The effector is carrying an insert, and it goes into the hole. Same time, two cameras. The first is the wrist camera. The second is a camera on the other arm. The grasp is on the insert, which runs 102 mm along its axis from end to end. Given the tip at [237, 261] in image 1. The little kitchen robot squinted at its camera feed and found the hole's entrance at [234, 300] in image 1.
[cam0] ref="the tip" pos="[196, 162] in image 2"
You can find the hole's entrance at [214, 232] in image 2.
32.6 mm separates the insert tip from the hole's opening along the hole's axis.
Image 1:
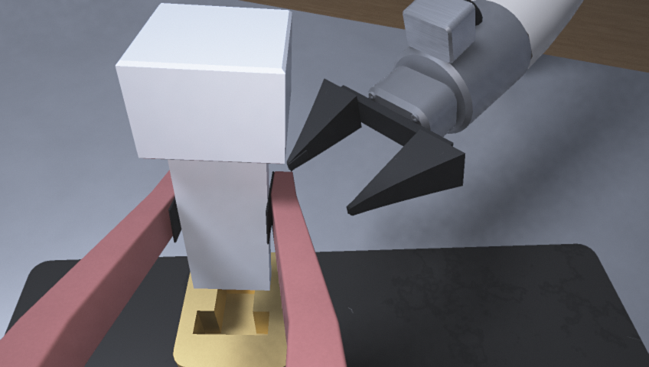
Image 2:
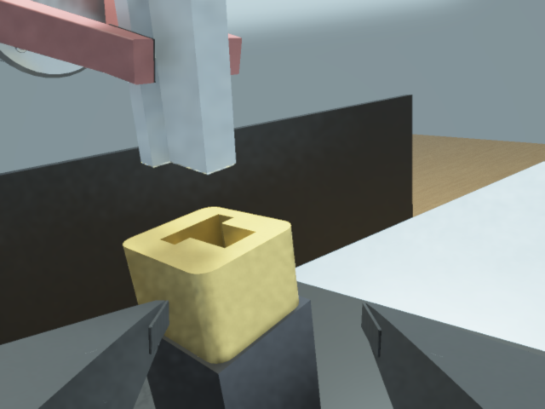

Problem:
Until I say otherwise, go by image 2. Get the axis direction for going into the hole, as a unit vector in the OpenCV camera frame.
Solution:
[0.11, 0.94, 0.32]
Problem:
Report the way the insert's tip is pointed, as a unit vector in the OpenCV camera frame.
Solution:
[0.02, 0.91, 0.42]
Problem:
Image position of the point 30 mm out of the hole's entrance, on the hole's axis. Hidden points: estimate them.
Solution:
[202, 165]
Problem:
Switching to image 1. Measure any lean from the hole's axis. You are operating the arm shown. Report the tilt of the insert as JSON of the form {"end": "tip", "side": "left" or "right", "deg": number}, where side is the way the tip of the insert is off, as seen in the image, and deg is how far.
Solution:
{"end": "tip", "side": "left", "deg": 3}
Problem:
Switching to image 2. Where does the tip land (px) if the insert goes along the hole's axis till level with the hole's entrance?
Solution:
[209, 236]
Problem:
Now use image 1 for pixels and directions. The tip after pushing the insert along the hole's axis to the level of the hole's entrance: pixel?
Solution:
[243, 297]
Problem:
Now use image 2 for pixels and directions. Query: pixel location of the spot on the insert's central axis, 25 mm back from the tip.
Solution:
[189, 98]
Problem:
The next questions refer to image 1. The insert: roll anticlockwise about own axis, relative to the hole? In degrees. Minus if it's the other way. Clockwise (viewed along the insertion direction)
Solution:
0
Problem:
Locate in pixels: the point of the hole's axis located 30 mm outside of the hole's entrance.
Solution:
[227, 268]
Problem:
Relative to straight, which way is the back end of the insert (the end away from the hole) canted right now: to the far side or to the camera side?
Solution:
Far side
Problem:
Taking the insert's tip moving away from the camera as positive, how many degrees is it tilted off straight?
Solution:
-8°
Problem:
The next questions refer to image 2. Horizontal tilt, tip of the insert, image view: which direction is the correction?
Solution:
Right
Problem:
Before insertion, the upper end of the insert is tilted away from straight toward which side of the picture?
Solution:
Right
